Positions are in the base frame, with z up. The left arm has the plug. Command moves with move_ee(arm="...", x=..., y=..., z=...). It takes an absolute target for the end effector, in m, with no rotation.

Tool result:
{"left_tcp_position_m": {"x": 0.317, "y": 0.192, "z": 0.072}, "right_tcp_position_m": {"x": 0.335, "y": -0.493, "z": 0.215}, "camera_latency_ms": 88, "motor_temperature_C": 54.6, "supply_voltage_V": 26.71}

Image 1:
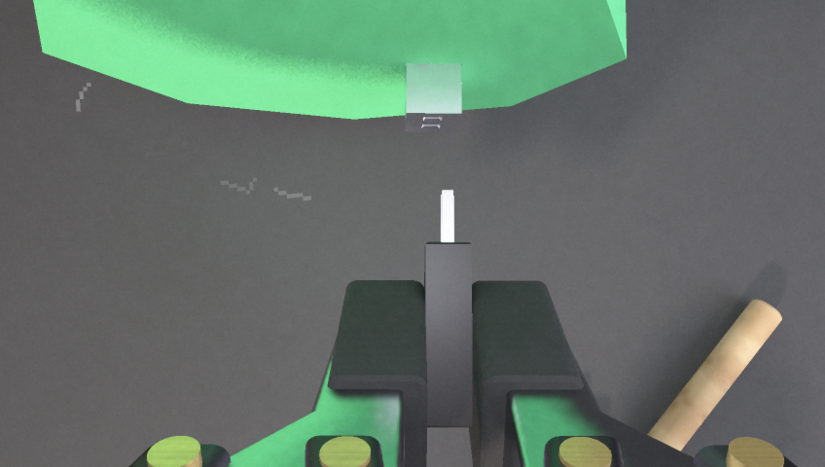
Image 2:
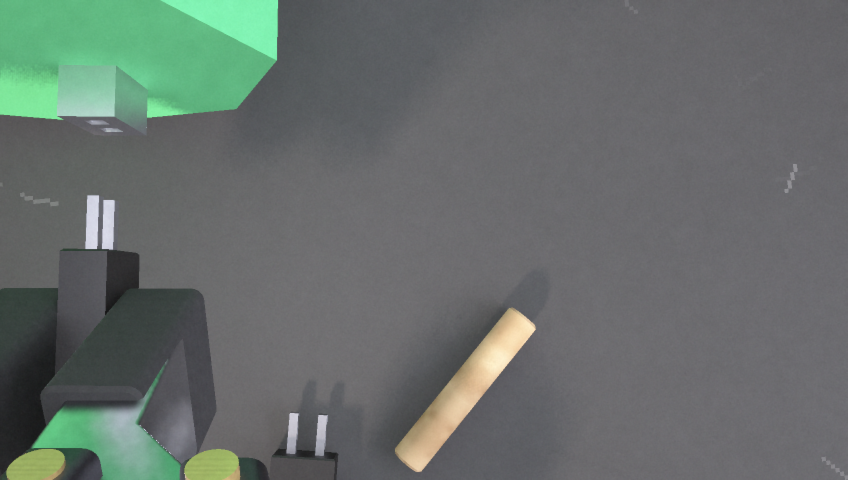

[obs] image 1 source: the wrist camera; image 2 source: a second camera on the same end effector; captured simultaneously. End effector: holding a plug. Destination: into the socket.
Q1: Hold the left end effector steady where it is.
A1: move_ee(arm="left", x=0.317, y=0.192, z=0.072)

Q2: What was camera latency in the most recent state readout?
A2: 88 ms
